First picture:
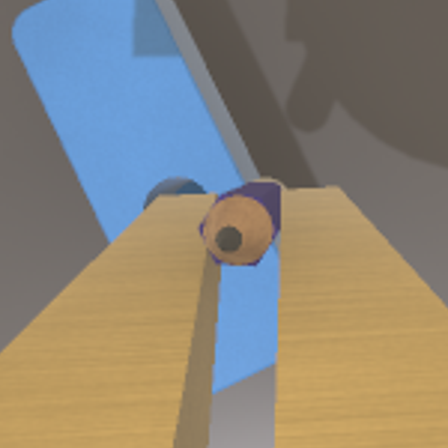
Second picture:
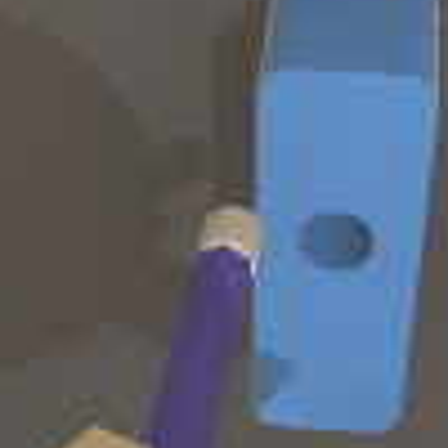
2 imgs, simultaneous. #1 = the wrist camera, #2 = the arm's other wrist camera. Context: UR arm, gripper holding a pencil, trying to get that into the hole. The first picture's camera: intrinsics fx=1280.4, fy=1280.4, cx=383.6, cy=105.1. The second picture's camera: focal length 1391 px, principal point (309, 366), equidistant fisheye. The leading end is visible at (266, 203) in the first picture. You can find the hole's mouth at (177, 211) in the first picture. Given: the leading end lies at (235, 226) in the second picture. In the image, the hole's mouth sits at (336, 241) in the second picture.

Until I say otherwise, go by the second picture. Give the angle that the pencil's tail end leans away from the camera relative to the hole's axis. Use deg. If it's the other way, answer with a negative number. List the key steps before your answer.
Leading end at (235, 226)
30 mm back along its center line: (198, 366)
If it were straight, that would be at (211, 378)
The difference has a component of 10.0 px closer to the camera
At about 5.26 px/mm, that's 10.0 / 5.26 = 1.9 mm
Its tail end leans asin(1.9 / 30) = 4° that way, so its leading end points farther from the camera
Final answer: -4
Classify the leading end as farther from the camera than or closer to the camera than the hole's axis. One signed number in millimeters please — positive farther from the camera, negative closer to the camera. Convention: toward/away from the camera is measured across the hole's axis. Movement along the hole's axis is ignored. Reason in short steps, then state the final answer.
Leading end at (235, 226), hole at (336, 241)
Gap along the axis ≈ 4.6 mm
Pushed straight in, it lands at (238, 205)
Its miss has a component of 25.0 px closer to the camera
Scale that way ≈ 5.1 px/mm
Offset = 25.0 / 5.1 = 4.9 mm
Final answer: -4.9
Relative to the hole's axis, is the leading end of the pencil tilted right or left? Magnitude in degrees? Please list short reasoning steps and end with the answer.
Leading end at (235, 226)
30 mm back along its center line: (198, 366)
If it were straight, that would be at (211, 378)
The difference has a component of 14.0 px left
At about 7.77 px/mm, that's 14.0 / 7.77 = 1.8 mm
Its tail end leans asin(1.8 / 30) = 3° that way, so its leading end points right
Final answer: 3 deg right
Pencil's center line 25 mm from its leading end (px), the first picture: (259, 209)
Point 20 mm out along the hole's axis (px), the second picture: (328, 337)
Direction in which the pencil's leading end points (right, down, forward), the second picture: [0.12, -0.67, 0.73]
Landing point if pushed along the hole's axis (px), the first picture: (269, 203)
